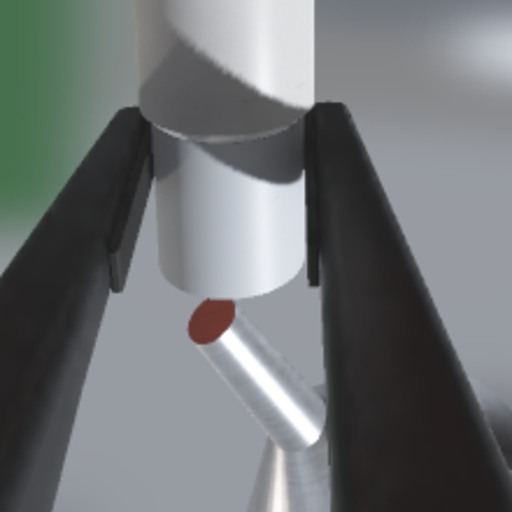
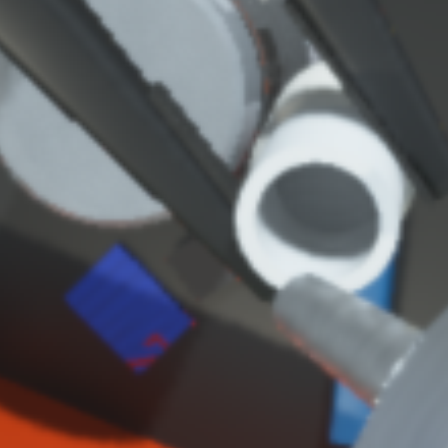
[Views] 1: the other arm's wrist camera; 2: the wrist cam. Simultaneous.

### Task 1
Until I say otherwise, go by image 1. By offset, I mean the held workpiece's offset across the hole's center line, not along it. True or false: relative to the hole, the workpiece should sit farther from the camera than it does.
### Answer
False

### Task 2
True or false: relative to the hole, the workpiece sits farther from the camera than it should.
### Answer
True

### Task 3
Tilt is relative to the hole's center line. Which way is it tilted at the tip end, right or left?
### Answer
left

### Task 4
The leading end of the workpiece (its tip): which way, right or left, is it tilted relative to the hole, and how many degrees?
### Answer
Left, 27°

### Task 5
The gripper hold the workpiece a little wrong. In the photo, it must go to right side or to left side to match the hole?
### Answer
Right side

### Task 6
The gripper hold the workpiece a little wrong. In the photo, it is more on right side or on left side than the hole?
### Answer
Left side

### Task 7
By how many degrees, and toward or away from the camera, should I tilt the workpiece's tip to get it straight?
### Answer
15 degrees, away from the camera.

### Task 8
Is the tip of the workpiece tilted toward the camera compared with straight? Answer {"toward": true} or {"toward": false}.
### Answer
{"toward": true}

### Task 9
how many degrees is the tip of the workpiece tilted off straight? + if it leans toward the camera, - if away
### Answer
+15°
